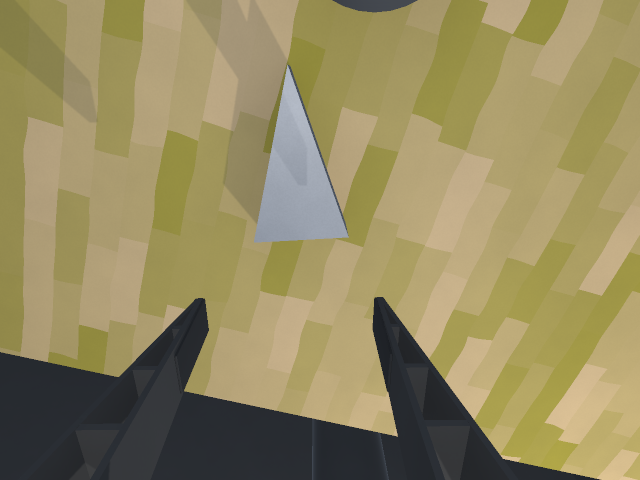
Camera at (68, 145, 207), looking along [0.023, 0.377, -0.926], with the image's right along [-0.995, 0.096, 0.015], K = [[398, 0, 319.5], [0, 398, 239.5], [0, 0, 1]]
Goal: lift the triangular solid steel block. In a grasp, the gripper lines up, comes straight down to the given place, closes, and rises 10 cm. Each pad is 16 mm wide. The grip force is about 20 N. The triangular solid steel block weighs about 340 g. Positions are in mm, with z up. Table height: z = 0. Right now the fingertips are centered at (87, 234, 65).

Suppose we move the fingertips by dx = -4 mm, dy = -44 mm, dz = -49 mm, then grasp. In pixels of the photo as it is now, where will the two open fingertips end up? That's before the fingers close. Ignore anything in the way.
(222, 181) and (364, 181)

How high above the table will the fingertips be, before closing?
17 mm

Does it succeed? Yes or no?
Yes
